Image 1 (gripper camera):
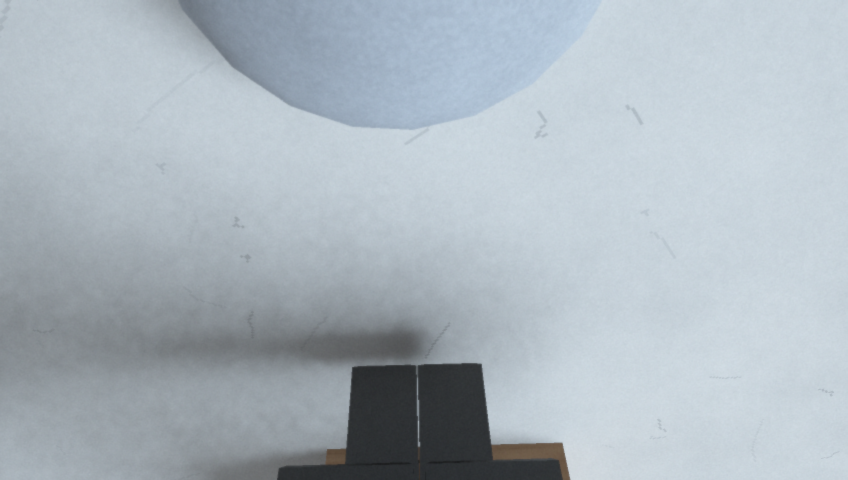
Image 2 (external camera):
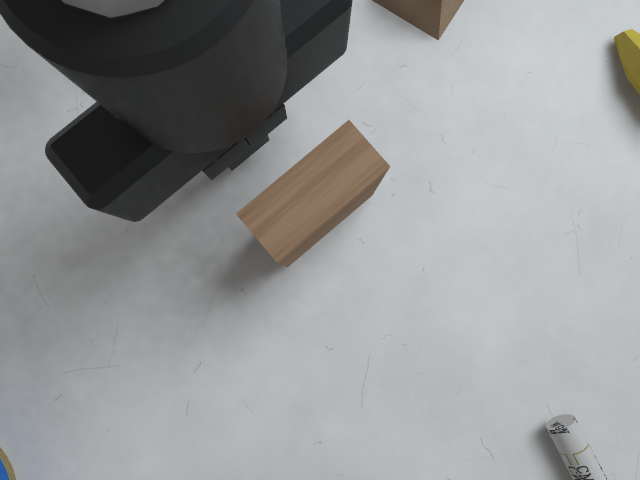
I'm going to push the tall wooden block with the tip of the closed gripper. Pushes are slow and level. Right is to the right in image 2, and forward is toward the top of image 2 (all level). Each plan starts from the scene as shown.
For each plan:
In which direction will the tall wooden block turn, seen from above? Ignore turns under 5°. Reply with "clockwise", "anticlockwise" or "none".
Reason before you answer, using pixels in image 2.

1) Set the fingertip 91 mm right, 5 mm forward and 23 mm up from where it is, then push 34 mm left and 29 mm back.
Center of mass: (314, 203)
Path: (409, 123) to (345, 177)
The line of the push goes through the center of mass.
That leaves almost no lever to turn it.
Answer: none

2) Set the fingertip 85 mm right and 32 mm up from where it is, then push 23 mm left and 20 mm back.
Center of mass: (314, 203)
Path: (400, 127) to (355, 165)
The line of the push goes through the center of mass.
That leaves almost no lever to turn it.
Answer: none
